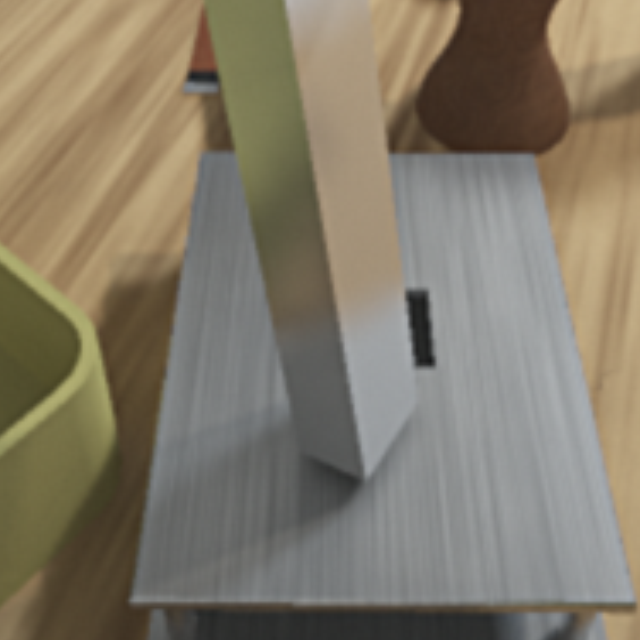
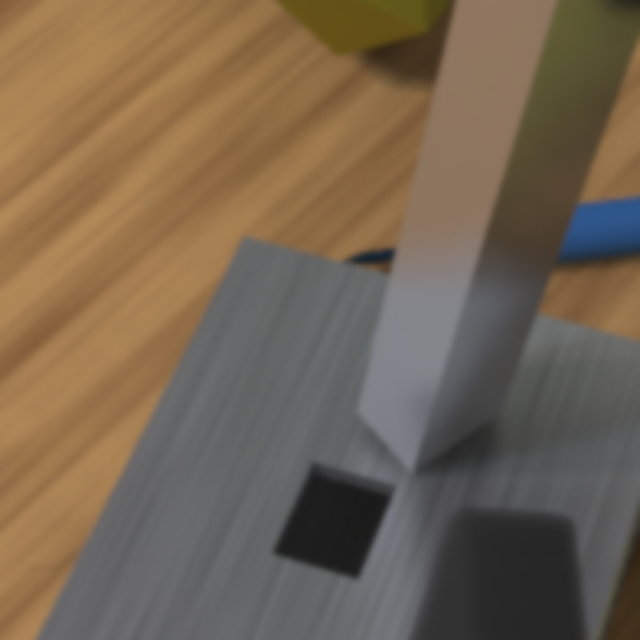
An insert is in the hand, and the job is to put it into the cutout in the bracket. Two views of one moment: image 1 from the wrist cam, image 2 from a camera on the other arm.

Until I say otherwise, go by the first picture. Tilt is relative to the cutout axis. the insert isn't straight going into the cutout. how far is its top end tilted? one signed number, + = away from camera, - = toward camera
+6.2°
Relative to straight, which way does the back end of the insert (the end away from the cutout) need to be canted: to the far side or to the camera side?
Camera side
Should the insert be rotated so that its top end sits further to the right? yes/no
yes
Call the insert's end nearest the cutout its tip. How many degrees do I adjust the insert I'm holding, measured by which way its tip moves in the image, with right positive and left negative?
-8.0°
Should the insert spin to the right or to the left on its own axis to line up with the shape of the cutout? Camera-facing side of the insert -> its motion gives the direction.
right
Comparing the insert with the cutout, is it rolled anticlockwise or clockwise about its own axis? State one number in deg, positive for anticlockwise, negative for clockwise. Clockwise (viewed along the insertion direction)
-31.5
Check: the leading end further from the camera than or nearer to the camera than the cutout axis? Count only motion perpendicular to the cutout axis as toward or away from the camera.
nearer
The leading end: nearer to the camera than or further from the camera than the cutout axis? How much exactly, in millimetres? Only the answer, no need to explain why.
nearer, 22.8 mm
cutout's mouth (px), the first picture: (396, 326)
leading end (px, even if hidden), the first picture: (360, 427)
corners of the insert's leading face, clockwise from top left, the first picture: (355, 381), (414, 404), (365, 479), (304, 451)
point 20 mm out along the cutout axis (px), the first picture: (400, 252)
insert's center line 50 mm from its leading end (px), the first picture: (320, 190)
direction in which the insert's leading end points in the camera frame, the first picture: [0.13, 0.86, 0.49]
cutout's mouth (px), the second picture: (335, 519)
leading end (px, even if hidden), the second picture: (428, 414)
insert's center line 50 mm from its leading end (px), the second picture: (487, 220)
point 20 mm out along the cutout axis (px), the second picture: (338, 435)
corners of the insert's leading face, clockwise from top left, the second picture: (362, 414), (444, 361), (493, 415), (411, 470)
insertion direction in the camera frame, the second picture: [0.01, 0.57, 0.82]
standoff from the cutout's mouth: 1.7 mm
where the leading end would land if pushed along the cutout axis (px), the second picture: (427, 422)
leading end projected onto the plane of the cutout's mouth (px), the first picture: (359, 433)
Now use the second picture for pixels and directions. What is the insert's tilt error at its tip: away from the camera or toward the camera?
The tip is off by 8.5° away from the camera.
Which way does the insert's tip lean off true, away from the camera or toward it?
Away
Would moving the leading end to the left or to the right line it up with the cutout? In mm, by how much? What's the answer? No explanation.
left, 12.7 mm
